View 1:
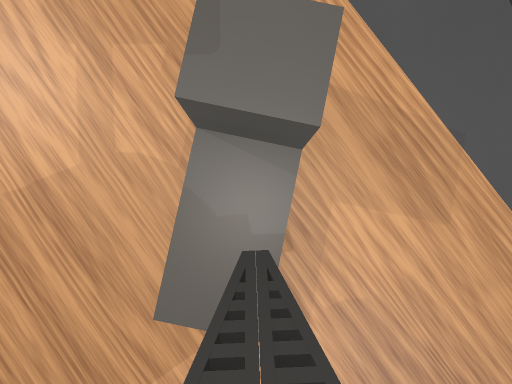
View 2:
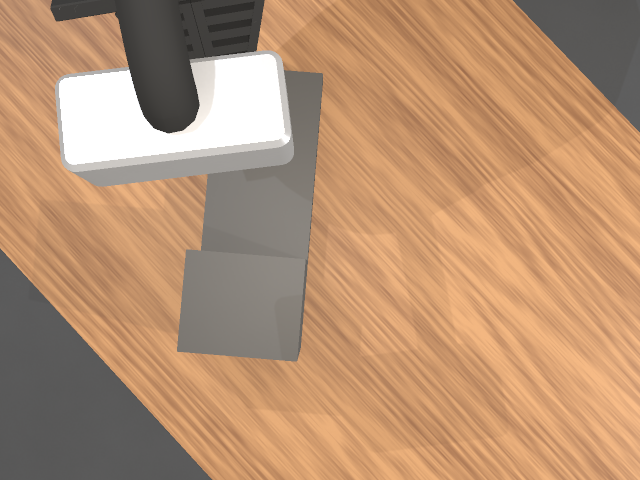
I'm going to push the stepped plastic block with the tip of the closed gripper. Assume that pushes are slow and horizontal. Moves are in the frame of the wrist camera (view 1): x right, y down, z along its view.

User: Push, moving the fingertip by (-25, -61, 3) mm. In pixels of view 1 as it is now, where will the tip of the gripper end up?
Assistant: (190, 99)

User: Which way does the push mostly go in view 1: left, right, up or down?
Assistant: up

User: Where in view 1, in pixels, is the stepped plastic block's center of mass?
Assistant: (247, 145)

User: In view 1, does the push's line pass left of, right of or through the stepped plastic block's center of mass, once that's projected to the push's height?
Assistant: Left of it

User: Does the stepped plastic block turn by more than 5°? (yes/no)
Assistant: yes
